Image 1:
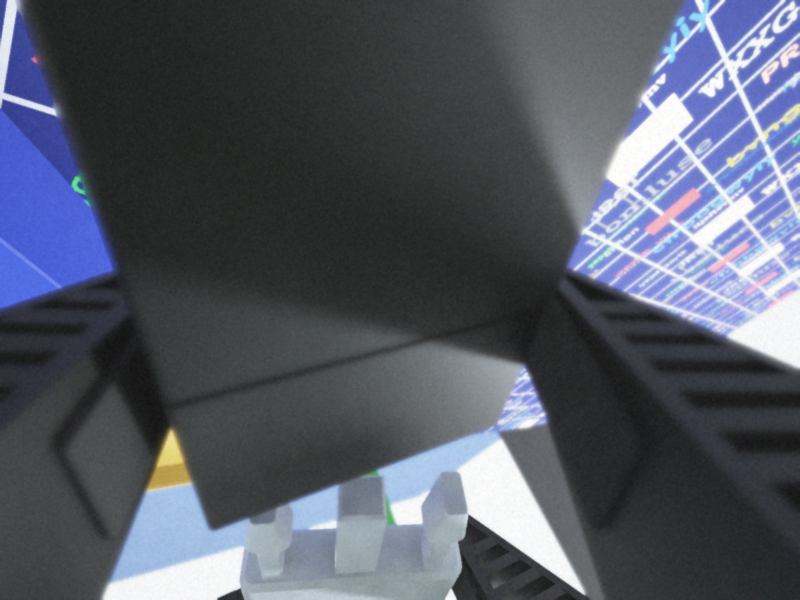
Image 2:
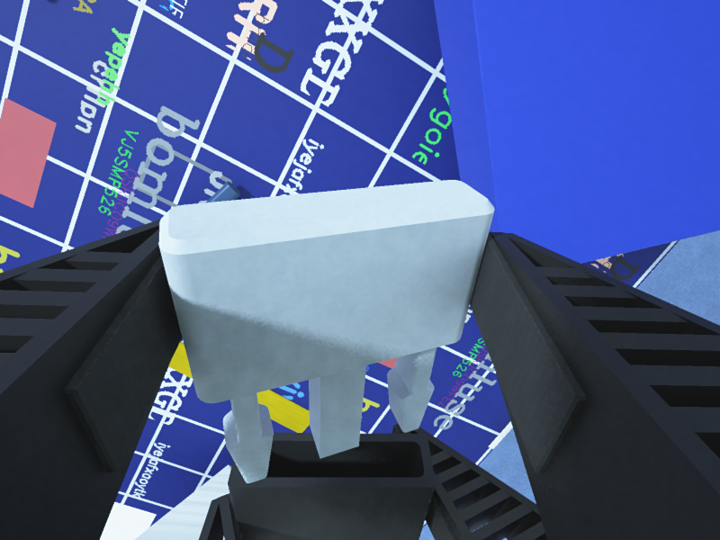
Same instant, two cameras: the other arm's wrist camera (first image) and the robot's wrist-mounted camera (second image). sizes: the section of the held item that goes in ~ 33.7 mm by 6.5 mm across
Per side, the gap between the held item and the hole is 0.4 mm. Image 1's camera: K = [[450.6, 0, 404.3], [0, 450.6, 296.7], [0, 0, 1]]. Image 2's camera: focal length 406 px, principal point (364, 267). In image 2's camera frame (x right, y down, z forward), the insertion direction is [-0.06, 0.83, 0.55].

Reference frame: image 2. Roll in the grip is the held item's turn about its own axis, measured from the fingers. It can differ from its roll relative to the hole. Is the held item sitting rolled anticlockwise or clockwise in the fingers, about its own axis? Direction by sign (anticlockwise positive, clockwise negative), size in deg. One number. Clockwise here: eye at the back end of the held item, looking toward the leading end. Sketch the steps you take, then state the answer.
Across its leading end, its midline runs from (242, 465) to (412, 413)
Square in the fingers, that would run from (244, 436) to (420, 438)
So it's rolled about 20° anticlockwise
Answer: 20

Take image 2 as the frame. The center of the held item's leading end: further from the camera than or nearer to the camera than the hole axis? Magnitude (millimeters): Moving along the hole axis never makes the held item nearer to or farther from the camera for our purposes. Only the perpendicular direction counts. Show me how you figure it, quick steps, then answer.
Image 2: leading end at (333, 437), hole at (334, 458)
Image 1: leading end at (362, 495), hole at (358, 434)
Let g be the gap along the axis, d the offset away from image 2's camera, and s the offset to the right in image 2
s ≈ -0.2 mm
In image 2 it looks 3.3 mm out along the axis: 0.51 g + 0.86 d = 3.3
In image 1 it looks 8.3 mm out along the axis: 0.54 g - 0.76 d + 0.37 s = 8.3
Solving: g = 11.4 mm, d = -2.9 mm
Answer: nearer, 2.9 mm

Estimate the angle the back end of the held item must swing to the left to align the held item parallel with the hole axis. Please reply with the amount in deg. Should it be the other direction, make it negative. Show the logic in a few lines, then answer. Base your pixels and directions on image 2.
Leading end at (333, 437)
30 mm back along its center line: (338, 300)
If it were straight, that would be at (338, 300)
The difference has a component of 0.2 px to the right
At about 7.64 px/mm, that's 0.2 / 7.64 = 0.0 mm
Its back end leans asin(0.0 / 30) = 0° that way
Answer: 0

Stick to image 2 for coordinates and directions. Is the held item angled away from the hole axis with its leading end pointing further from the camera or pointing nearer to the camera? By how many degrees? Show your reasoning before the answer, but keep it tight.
If it were straight, the held item would be seen about 33° from end-on
It's seen about 34° from end-on
Its back end leans 34 - 33 = 1° further from the camera, so its leading end points nearer to the camera
Answer: nearer, 1°

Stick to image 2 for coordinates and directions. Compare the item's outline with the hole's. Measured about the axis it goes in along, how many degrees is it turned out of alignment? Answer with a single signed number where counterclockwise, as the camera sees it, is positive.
+20 degrees

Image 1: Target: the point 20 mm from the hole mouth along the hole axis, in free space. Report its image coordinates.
(351, 504)

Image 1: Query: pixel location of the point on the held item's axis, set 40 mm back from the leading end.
(349, 590)

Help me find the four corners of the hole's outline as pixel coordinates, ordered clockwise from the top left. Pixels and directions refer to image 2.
(247, 440), (419, 441), (425, 477), (239, 477)

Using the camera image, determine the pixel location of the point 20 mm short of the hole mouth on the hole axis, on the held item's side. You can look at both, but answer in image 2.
(336, 390)

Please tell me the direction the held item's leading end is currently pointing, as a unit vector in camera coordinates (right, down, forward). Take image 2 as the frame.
[-0.06, 0.83, 0.55]

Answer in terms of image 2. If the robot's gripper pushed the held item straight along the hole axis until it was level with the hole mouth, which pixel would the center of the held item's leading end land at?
(332, 473)

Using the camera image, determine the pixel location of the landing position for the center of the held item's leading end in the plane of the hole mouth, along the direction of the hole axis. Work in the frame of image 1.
(368, 453)
